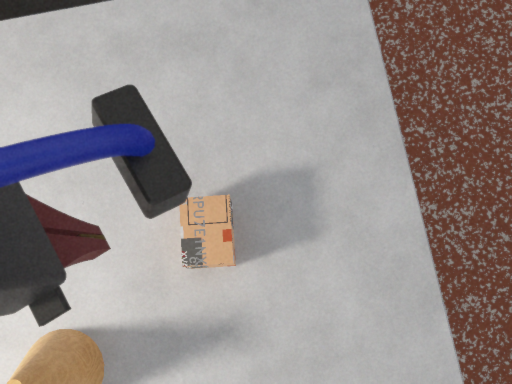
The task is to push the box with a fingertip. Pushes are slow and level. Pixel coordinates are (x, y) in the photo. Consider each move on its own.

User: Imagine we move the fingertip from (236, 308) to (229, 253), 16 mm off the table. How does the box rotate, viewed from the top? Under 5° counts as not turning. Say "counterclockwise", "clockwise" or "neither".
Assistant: counterclockwise

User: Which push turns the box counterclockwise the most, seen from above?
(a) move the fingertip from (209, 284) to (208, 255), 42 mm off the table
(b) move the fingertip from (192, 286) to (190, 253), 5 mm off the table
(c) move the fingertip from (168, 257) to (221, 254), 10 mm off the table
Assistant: (c)

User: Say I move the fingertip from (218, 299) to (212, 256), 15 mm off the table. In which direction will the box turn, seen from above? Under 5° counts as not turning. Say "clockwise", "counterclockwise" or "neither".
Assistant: neither
